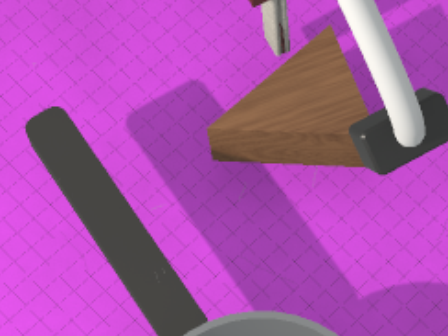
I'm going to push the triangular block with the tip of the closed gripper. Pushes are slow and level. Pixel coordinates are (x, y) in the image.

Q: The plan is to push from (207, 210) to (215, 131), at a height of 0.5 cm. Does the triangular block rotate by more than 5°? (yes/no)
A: yes

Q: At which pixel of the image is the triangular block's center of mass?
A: (306, 112)

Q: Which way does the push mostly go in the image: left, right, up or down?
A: up
